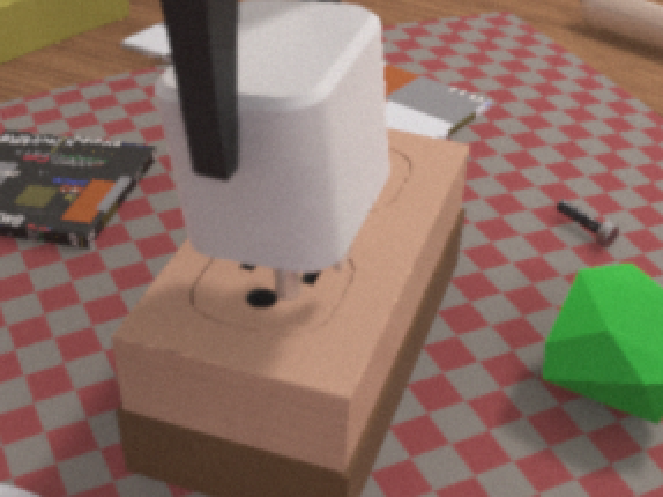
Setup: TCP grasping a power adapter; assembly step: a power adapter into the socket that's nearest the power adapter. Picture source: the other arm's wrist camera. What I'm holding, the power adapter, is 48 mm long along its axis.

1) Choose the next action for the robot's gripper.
Swing the power adapter's upper end 7° to the right and 3° away from the viewer, pivoting on its tip. Shift the power adapter 0.005 m to the left and 0.007 m away from the viewer. Then guide it straight in.
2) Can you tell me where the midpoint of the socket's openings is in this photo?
[273, 280]
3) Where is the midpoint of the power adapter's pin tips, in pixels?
[301, 273]
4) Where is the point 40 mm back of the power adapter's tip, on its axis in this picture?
[275, 85]
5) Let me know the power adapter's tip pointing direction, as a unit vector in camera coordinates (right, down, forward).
[0.09, 0.61, 0.79]
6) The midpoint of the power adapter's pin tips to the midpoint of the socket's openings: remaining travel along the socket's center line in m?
0.007 m
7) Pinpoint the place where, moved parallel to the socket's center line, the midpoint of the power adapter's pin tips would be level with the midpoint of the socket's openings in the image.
[300, 303]
